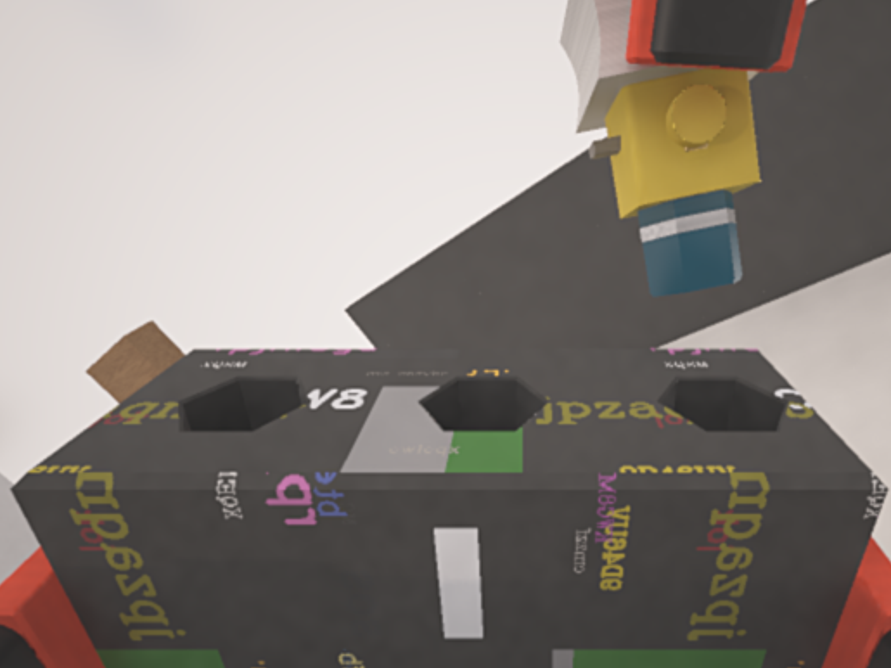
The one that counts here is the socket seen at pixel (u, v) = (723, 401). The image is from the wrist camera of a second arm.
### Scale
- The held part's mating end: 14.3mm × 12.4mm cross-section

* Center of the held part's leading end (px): [696, 288]
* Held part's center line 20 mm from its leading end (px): [677, 151]
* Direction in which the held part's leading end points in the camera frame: [0.20, 0.96, 0.19]
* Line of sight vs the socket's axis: 63 deg
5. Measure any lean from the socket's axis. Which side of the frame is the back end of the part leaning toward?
Left
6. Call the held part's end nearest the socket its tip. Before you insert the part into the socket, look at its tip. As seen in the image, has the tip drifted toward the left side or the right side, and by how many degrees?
The right side, 16 degrees
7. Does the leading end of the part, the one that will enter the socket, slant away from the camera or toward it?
toward
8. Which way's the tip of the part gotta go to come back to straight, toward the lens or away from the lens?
Away
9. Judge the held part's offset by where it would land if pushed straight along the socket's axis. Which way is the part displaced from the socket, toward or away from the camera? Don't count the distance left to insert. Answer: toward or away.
away
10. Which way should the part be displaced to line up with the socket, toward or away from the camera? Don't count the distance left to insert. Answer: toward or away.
toward
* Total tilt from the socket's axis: 20 deg
